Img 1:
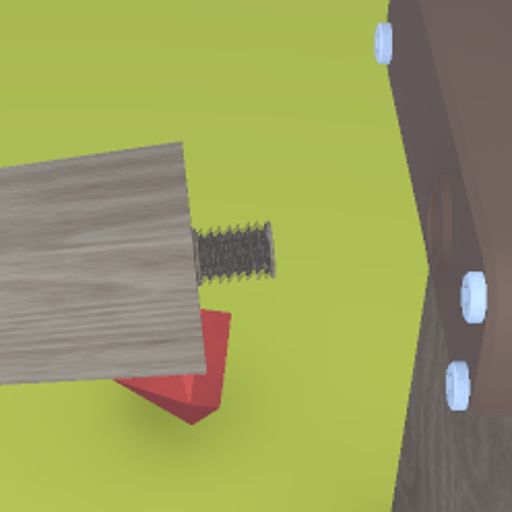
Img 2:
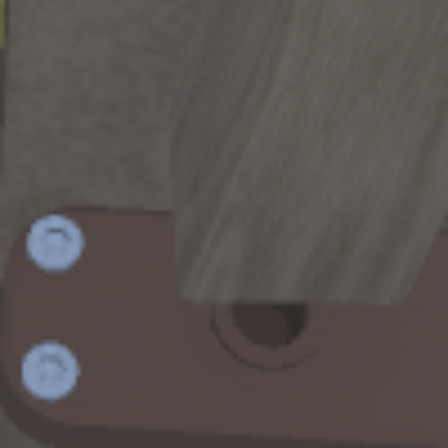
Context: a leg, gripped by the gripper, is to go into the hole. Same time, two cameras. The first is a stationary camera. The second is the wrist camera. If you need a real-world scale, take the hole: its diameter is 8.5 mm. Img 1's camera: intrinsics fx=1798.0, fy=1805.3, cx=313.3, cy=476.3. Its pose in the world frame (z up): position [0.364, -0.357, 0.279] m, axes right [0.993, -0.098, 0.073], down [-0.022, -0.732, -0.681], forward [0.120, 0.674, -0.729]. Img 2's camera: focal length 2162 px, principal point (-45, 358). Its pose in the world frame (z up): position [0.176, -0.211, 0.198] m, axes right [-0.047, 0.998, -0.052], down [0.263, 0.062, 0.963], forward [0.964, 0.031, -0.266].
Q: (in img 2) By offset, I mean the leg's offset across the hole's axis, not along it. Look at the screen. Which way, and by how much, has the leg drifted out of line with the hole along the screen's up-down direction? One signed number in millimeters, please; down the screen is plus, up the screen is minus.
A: -1 mm
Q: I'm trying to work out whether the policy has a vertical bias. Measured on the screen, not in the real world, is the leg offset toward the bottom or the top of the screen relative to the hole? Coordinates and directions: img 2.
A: Top
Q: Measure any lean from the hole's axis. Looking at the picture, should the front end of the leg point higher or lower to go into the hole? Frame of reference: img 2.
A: higher
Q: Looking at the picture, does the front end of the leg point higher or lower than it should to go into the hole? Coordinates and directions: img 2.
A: lower
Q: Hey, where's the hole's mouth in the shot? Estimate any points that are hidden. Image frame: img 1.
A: (433, 224)
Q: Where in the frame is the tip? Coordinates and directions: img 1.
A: (273, 249)
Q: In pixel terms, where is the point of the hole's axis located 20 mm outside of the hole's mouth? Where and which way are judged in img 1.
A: (287, 224)
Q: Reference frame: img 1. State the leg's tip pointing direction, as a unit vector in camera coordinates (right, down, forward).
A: [0.99, -0.11, 0.05]
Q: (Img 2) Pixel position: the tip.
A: (268, 240)
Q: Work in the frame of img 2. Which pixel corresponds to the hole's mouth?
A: (270, 309)
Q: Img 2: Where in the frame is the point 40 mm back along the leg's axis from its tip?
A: (348, 48)
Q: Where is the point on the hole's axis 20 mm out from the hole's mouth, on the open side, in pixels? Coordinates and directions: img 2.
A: (306, 255)
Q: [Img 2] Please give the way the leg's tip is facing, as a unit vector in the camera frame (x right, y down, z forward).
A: [-0.04, 0.37, 0.93]
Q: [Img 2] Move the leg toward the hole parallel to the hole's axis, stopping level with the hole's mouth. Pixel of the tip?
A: (232, 302)
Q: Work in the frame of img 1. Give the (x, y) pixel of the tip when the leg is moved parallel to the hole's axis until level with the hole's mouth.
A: (437, 248)
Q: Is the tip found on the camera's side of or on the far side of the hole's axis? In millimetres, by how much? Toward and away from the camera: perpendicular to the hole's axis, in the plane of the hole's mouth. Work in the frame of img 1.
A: camera's side, 3 mm
